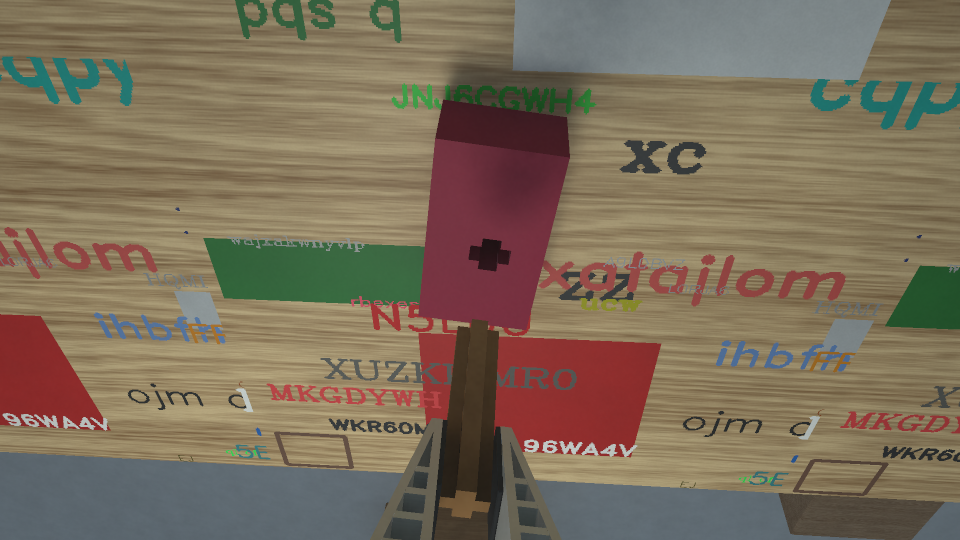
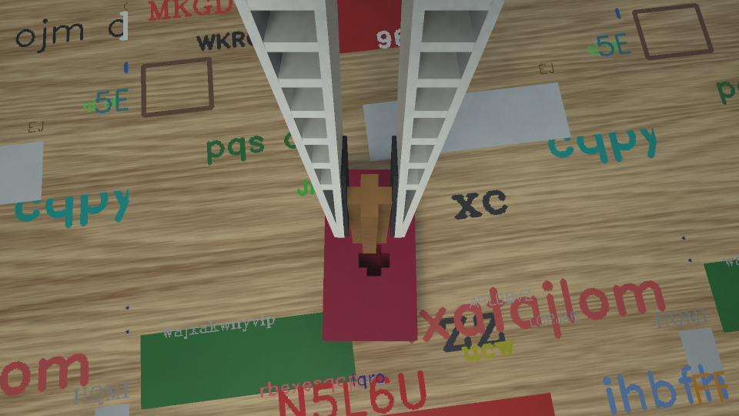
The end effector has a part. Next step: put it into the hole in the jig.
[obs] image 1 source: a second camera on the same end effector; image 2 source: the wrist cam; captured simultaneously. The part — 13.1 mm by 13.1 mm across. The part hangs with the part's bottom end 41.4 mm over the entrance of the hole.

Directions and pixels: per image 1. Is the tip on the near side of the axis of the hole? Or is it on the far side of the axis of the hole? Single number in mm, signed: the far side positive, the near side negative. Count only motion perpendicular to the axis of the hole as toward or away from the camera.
-2.4
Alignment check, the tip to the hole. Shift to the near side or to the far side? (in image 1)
Far side
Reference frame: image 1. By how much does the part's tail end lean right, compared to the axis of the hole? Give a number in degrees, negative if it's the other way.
0.0
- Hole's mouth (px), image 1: (489, 255)
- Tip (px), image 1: (477, 334)
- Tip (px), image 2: (369, 237)
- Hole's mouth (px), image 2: (374, 260)
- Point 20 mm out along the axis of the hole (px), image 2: (374, 252)
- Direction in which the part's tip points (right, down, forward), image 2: [0.00, 0.26, 0.96]
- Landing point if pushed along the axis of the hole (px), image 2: (369, 255)
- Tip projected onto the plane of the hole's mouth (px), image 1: (484, 249)
